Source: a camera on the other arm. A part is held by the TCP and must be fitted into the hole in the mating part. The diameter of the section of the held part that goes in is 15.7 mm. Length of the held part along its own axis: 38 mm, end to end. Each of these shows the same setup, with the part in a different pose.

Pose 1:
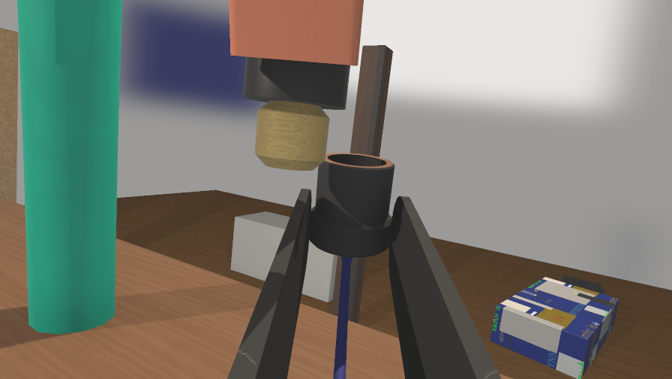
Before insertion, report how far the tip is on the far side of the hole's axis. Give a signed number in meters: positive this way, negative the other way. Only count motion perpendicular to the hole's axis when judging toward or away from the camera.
-0.0198
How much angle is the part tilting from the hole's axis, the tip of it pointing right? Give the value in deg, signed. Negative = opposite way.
-1
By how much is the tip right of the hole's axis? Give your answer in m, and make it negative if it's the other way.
-0.0165
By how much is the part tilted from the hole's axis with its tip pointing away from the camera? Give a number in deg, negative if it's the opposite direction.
-7
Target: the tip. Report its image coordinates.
(289, 167)

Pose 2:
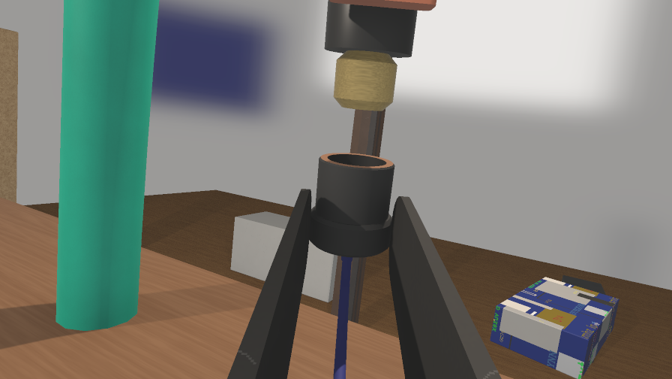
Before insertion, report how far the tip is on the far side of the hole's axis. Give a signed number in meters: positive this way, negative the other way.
0.0000
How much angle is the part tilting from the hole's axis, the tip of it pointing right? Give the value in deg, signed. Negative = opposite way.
0
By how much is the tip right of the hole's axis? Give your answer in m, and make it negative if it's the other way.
0.0000
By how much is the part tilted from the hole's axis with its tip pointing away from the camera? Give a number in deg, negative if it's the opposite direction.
0
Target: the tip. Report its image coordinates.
(362, 108)

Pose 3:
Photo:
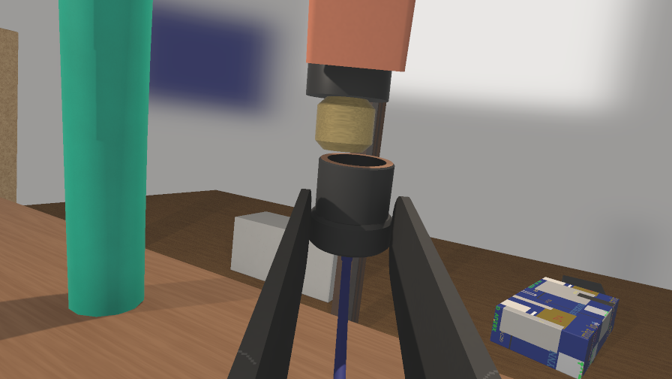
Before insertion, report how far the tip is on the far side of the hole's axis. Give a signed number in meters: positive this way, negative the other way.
0.0005
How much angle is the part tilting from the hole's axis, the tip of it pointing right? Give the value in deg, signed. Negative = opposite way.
0
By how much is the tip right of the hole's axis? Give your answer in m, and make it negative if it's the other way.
-0.0041
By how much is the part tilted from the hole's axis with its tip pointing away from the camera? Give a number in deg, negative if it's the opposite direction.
-6
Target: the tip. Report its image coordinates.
(342, 150)

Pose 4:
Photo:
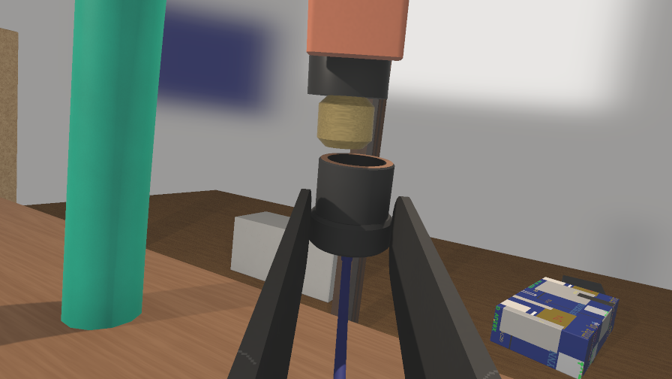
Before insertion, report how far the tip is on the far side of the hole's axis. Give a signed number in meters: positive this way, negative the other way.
0.0051
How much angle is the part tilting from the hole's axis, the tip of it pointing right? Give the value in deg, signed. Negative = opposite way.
1
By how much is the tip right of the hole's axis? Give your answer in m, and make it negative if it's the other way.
-0.0040
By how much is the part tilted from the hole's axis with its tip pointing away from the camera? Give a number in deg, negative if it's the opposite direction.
-3
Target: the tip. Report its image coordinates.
(343, 146)

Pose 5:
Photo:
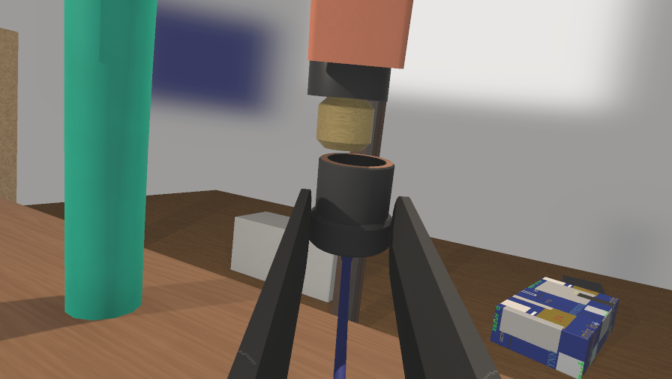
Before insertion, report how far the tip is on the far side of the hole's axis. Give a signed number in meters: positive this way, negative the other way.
0.0048
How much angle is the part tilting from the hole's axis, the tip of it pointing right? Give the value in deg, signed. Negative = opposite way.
0
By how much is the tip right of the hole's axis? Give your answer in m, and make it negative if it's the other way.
-0.0042
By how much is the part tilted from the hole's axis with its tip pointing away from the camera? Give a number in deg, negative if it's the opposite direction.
-3
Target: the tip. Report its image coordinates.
(342, 148)

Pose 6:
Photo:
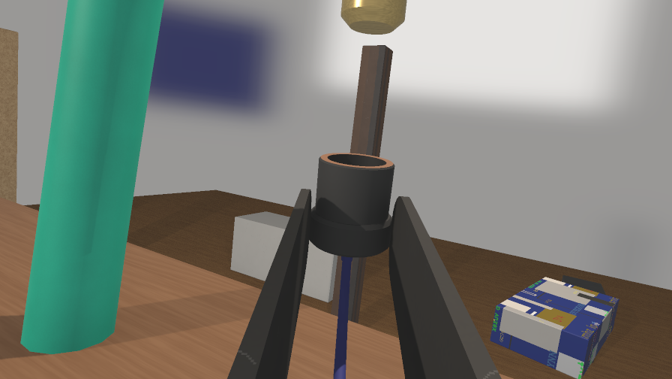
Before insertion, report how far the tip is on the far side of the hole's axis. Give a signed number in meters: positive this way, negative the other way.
-0.0025
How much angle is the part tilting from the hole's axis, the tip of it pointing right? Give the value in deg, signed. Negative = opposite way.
0
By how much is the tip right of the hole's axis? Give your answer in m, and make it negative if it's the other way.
0.0003
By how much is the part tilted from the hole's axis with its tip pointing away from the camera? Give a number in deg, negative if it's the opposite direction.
-9
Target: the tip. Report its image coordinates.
(371, 28)

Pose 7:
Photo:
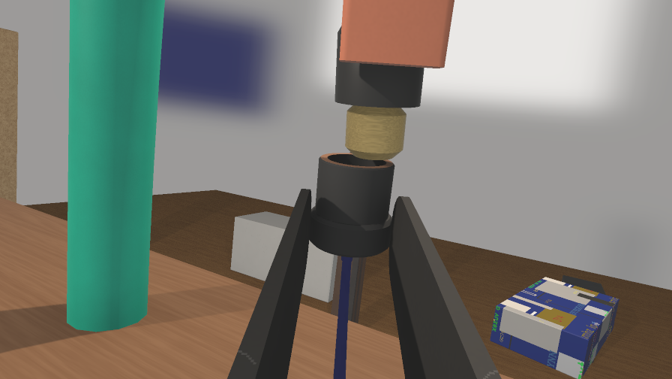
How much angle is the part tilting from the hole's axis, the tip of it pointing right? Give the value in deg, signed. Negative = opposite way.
2
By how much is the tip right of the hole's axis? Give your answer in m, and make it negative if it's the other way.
0.0043
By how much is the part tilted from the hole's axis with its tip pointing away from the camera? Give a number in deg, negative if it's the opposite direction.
3
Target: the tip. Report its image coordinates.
(373, 155)
